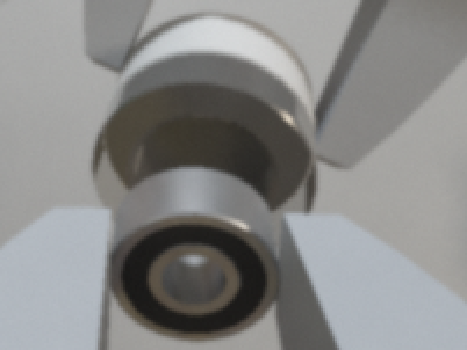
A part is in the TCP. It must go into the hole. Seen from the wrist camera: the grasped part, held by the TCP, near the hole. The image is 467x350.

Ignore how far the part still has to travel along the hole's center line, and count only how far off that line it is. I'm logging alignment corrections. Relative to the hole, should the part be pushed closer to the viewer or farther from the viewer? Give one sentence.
It should be pushed farther from the viewer.
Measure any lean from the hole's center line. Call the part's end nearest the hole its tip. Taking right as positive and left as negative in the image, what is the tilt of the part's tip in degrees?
-5.2°
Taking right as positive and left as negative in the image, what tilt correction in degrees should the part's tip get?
5.2°
